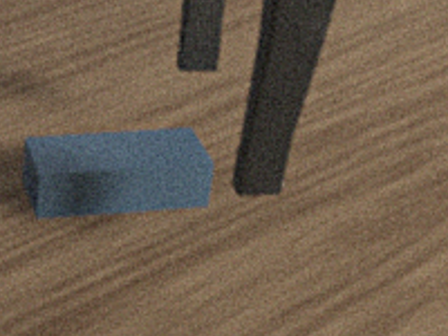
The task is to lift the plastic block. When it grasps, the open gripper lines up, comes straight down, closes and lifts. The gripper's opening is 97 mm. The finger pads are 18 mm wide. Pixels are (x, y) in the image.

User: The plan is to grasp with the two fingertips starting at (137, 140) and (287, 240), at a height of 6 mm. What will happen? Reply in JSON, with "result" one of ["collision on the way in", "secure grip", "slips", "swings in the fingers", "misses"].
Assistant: {"result": "slips"}
